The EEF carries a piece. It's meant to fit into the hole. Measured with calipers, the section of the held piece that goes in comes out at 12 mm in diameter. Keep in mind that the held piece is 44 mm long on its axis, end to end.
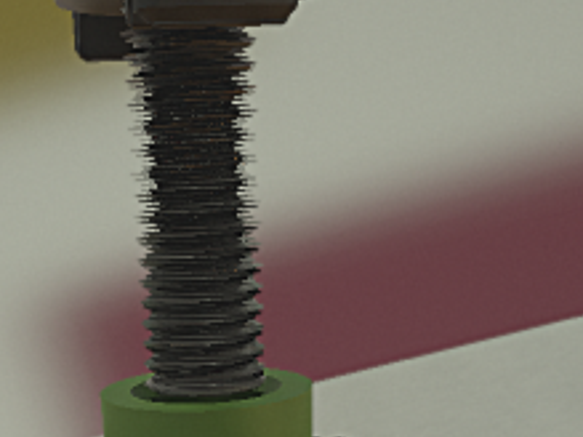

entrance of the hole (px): (206, 387)
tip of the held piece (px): (206, 385)
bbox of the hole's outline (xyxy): [143, 374, 268, 400]
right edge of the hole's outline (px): (268, 383)
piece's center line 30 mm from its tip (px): (189, 47)
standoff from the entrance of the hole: 0.1 mm
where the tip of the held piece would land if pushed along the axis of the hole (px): (206, 387)
